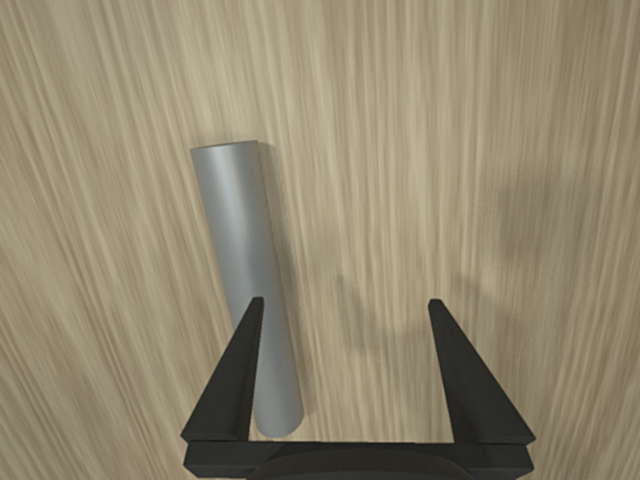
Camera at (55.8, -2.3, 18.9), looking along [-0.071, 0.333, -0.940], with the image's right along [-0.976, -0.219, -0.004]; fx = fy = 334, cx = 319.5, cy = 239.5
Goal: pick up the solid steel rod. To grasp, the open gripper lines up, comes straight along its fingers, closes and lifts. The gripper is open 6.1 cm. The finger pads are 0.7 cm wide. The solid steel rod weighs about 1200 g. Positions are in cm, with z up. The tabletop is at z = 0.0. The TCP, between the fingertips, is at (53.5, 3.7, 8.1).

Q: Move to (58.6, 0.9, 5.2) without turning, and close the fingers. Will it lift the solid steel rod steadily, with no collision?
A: No.

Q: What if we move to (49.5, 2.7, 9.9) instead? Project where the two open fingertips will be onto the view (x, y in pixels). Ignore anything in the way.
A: (382, 326) and (575, 328)

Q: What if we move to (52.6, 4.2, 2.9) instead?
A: (295, 261) and (411, 262)

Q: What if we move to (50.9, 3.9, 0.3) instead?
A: (328, 245) and (430, 246)

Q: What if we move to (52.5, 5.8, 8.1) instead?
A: (281, 350) and (436, 352)

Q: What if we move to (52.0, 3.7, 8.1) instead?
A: (302, 308) and (465, 309)

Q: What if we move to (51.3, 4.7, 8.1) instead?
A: (315, 334) and (473, 335)
